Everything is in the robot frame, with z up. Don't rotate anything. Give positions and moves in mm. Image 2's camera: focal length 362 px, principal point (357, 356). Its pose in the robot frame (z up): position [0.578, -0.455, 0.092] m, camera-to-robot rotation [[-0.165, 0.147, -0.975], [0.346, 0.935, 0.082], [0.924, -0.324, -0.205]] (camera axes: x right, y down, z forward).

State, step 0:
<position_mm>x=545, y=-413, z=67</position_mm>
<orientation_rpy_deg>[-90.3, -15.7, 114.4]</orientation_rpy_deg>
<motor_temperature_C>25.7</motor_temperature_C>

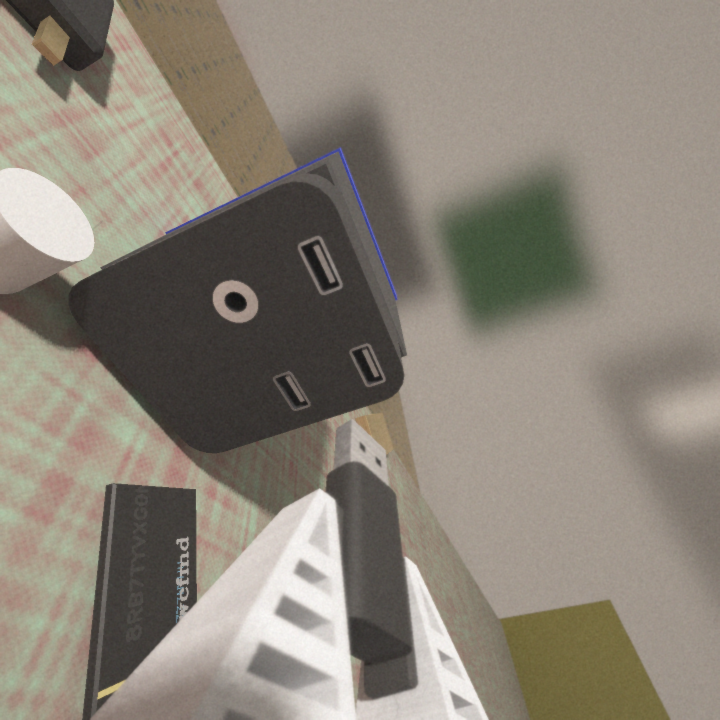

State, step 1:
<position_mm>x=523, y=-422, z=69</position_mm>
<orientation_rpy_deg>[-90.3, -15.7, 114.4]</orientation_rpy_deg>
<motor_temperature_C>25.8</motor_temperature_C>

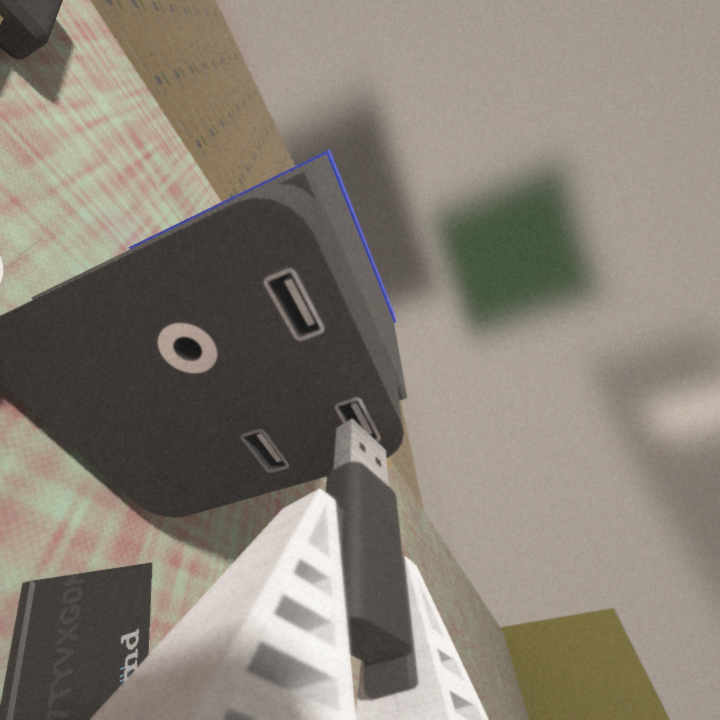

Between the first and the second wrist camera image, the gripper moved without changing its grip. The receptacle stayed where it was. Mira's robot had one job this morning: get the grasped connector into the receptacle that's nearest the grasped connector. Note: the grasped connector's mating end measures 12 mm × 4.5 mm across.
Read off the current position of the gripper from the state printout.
x=523, y=-422, z=69
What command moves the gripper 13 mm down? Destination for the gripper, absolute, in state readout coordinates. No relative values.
x=523, y=-422, z=56
